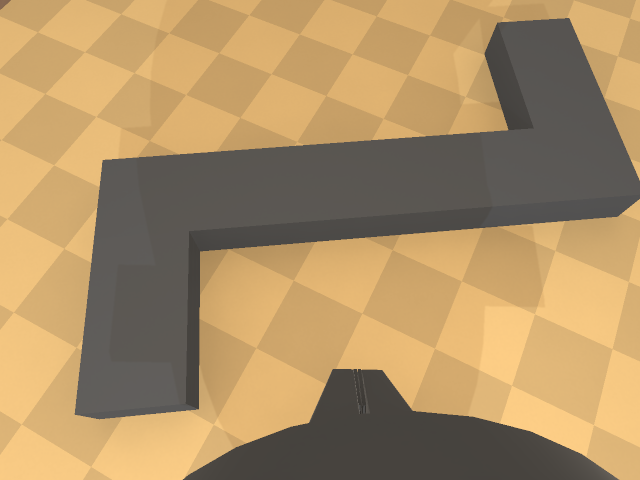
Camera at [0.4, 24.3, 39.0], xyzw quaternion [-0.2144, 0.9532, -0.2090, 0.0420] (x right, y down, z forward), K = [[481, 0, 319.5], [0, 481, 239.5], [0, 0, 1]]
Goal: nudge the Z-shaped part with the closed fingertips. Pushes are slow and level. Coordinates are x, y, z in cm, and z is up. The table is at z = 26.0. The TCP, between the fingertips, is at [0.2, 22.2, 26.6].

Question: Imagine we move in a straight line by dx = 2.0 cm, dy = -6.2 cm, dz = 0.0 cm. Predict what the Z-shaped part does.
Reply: It slides along with almost no turn.

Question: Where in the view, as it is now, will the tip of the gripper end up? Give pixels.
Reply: [375, 163]

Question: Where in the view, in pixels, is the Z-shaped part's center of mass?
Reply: [368, 189]

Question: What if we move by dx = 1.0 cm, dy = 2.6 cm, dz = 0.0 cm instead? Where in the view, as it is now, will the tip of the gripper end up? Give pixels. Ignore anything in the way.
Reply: [273, 469]

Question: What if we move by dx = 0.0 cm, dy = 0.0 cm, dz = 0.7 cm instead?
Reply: [359, 378]
